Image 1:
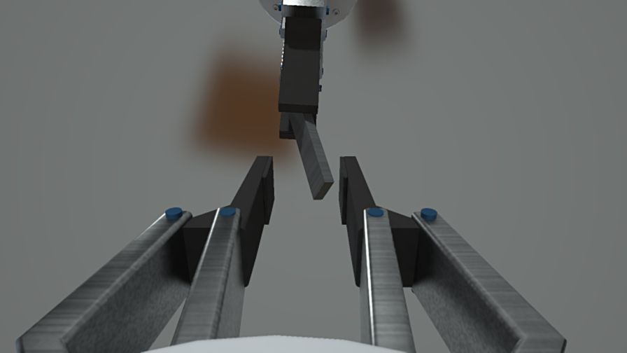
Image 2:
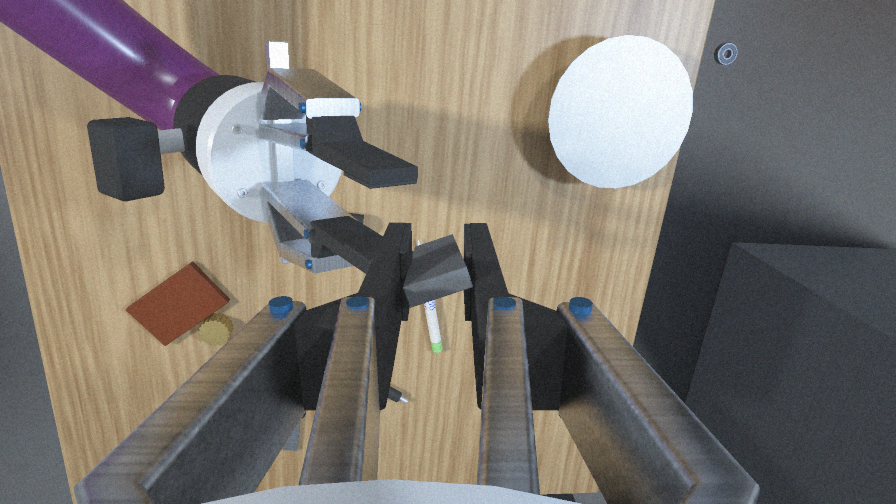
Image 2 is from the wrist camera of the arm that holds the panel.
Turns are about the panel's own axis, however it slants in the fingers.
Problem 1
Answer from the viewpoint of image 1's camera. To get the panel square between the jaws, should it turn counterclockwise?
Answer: yes

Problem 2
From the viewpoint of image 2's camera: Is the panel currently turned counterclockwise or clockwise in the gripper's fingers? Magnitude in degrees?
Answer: counterclockwise, 18°

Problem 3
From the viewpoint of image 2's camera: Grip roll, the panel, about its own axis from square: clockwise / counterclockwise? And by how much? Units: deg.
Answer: counterclockwise, 18°
